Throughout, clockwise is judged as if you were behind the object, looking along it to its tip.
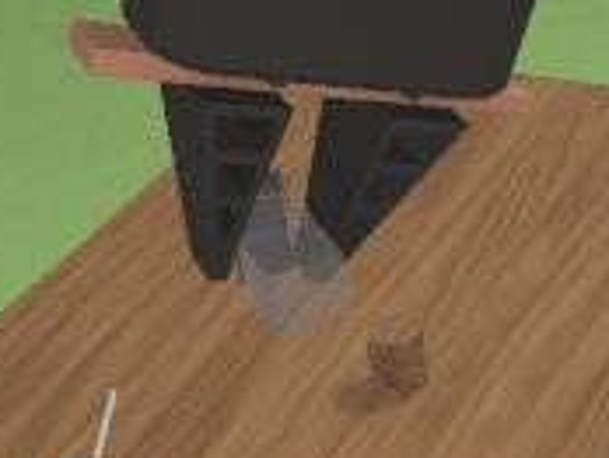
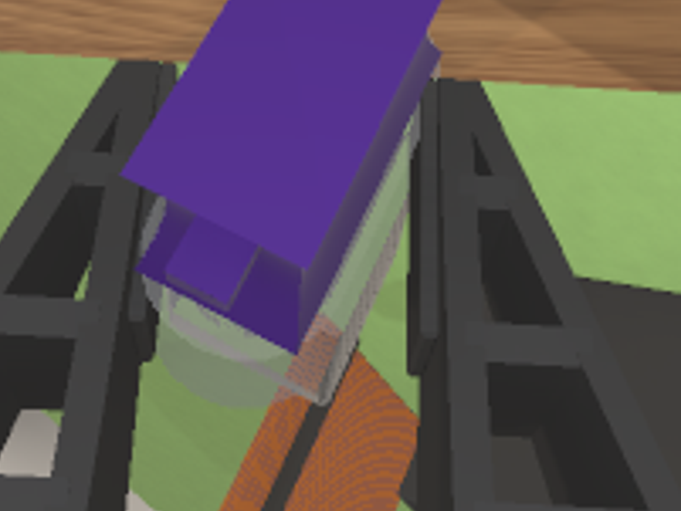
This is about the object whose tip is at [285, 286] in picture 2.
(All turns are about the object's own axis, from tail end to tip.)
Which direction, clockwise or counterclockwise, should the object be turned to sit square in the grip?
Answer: Counterclockwise

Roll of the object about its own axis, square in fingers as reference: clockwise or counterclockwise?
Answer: Clockwise
